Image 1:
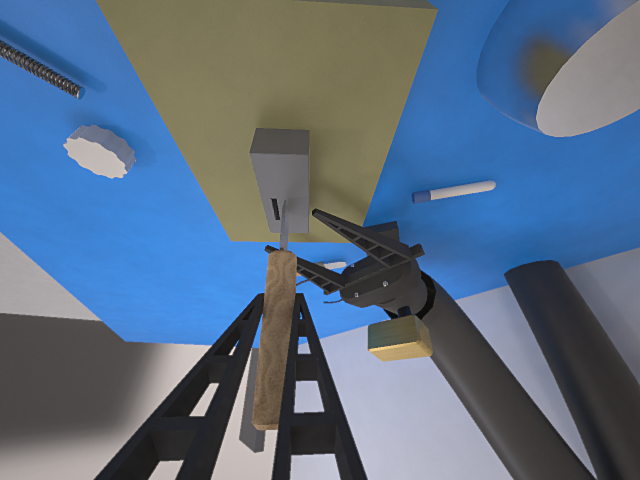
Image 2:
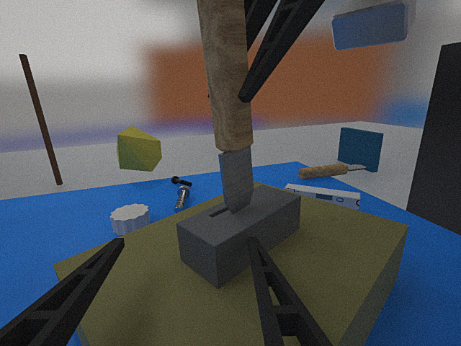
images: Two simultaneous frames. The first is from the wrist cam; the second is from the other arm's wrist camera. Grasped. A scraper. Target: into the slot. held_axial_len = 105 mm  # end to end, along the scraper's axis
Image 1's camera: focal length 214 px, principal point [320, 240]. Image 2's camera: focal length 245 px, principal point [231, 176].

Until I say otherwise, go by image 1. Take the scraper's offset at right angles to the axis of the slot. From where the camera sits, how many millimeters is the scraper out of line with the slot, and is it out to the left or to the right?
6 mm, to the right
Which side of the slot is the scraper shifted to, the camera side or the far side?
The camera side, 6 mm.
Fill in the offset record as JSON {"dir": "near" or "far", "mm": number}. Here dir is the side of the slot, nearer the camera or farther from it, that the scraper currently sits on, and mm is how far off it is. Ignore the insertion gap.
{"dir": "near", "mm": 6}
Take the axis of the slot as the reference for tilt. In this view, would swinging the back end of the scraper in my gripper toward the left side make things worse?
No
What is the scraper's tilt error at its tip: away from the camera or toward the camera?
The tip is off by 5.5° toward the camera.
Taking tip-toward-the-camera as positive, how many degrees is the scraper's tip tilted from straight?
5.5 degrees
